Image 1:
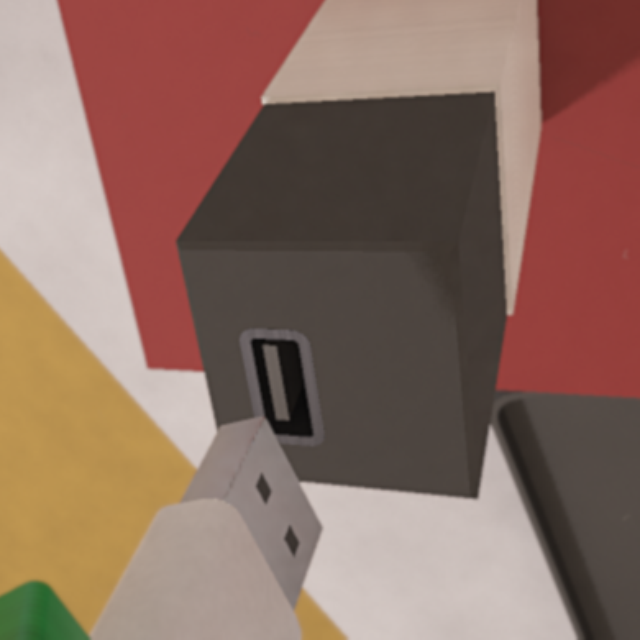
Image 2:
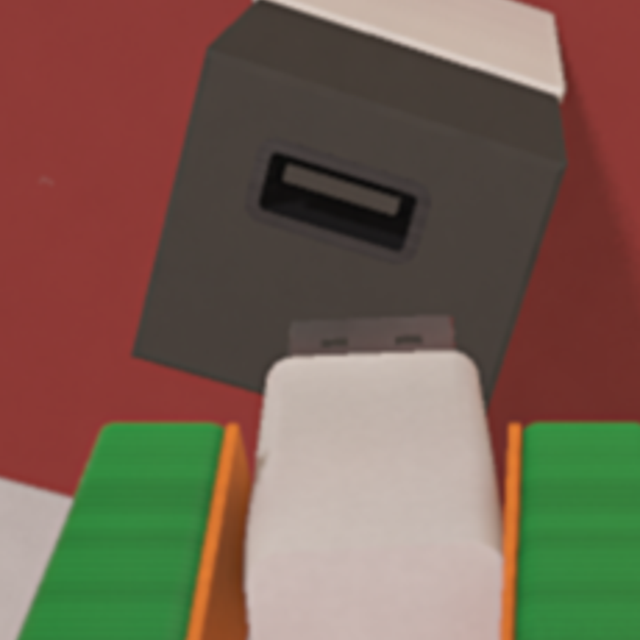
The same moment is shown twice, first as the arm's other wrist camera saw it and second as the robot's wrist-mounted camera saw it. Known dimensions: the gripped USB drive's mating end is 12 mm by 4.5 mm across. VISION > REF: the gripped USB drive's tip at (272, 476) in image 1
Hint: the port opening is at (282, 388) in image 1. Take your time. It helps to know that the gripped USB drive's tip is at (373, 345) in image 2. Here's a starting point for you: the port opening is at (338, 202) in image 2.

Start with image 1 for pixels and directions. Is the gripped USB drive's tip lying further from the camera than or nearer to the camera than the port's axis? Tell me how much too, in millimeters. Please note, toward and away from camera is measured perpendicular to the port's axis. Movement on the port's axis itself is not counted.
nearer, 7.3 mm
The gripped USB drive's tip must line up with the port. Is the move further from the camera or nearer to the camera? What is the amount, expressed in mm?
further, 7.3 mm
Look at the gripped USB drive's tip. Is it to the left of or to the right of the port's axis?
right
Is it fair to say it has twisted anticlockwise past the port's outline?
Yes
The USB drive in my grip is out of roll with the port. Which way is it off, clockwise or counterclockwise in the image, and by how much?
Counterclockwise, by 19°.
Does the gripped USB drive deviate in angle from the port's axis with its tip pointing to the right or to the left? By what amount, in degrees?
right, 2°
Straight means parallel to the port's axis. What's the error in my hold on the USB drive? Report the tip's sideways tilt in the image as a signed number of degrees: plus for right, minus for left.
2°
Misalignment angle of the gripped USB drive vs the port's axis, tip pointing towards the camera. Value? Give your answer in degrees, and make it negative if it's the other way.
-4
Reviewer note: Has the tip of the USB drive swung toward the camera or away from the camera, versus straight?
The tip has swung 4° away from the camera.
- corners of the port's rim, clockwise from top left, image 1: (249, 337), (298, 339), (314, 437), (267, 434)
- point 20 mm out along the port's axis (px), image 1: (227, 524)
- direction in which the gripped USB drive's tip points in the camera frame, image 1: [0.38, -0.44, 0.81]
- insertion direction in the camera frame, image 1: [0.37, -0.51, 0.78]
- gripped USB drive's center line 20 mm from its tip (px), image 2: (375, 443)
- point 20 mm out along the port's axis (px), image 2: (314, 263)
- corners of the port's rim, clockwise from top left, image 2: (271, 149), (419, 196), (402, 253), (256, 208)
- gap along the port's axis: 19.5 mm
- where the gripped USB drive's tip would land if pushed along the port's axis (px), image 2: (388, 277)
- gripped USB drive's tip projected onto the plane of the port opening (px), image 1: (322, 344)
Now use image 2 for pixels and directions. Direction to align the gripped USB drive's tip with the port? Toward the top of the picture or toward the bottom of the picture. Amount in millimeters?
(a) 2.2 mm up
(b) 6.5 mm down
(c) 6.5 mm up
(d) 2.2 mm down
c
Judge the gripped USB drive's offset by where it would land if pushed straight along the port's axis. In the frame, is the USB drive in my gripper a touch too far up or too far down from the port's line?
down
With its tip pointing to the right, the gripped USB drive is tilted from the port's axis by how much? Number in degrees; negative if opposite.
-4
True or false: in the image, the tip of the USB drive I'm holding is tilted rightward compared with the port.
False
